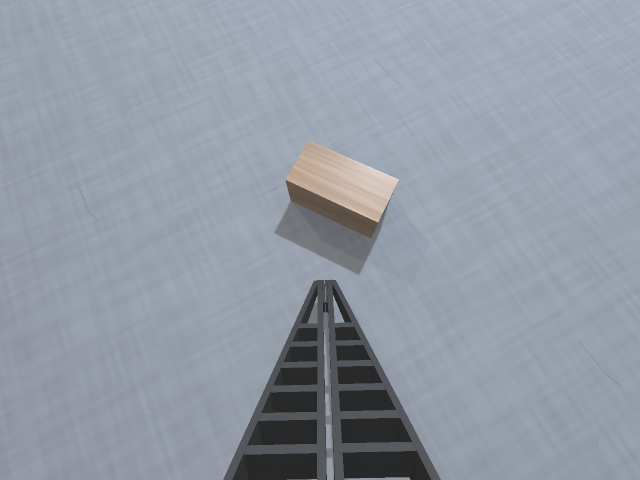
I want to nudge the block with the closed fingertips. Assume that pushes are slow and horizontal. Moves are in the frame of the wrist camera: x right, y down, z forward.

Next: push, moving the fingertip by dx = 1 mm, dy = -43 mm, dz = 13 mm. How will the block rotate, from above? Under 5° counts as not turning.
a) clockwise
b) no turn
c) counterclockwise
a
